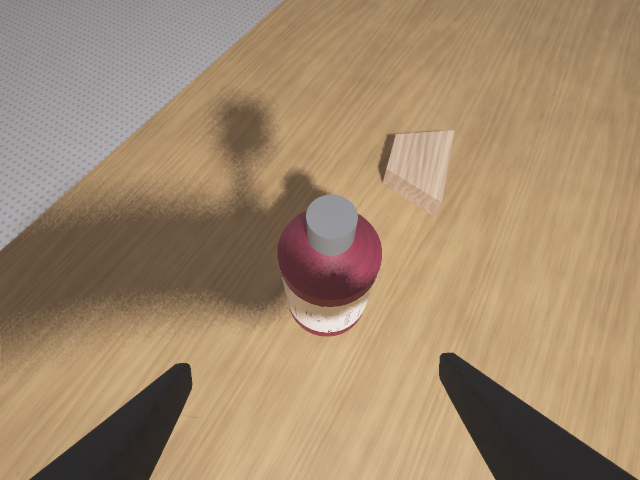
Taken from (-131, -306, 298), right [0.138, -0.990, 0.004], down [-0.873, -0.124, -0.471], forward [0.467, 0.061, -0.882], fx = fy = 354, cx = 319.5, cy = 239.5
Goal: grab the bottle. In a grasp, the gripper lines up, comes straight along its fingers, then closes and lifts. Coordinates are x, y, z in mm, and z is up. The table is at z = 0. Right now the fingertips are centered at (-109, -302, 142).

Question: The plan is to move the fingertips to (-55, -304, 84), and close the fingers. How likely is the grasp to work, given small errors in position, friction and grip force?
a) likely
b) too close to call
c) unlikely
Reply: c
